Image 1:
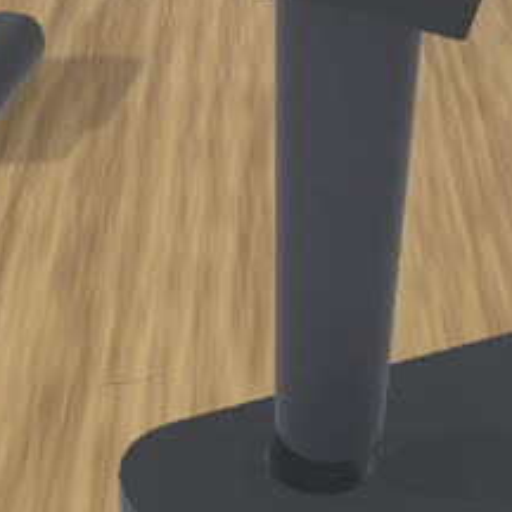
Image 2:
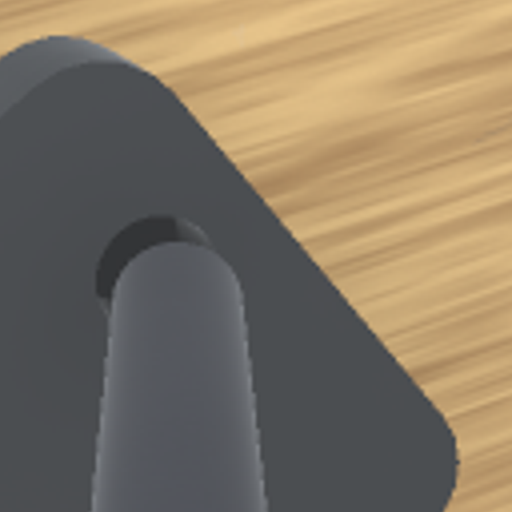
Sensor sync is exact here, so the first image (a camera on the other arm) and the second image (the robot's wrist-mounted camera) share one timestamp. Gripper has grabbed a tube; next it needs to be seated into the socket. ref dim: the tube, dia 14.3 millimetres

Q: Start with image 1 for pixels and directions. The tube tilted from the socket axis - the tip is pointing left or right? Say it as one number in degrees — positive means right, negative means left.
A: +1
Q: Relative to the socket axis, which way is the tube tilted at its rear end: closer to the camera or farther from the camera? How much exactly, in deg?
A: 18° closer
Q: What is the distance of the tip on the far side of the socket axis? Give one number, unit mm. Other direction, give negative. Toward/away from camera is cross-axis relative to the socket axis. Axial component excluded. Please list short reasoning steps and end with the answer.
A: Image 1: tip at (328, 416), socket at (318, 459)
Image 2: tip at (177, 303), socket at (157, 276)
Let g be the gap along the axis, d the offset away from image 1's camera, and s the offset to the right in image 1
s ≈ 0.9 mm
In image 1 it looks 5.6 mm out along the axis: 0.77 g + 0.63 d = 5.6
In image 2 it looks 0.6 mm across the axis (down is positive): -0.81 d + 0.59 s = 0.6
Solving: g = 7.3 mm, d = -0.1 mm
Answer: -0.1
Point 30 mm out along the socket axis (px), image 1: (332, 270)
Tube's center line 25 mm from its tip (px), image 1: (334, 298)
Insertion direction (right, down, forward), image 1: [-0.01, 0.85, 0.52]
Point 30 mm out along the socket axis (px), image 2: (250, 363)
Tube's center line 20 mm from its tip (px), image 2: (177, 372)
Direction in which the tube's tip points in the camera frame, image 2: [-0.04, -0.29, 0.96]
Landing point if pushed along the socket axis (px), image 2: (157, 284)
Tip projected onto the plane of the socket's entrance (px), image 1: (325, 460)
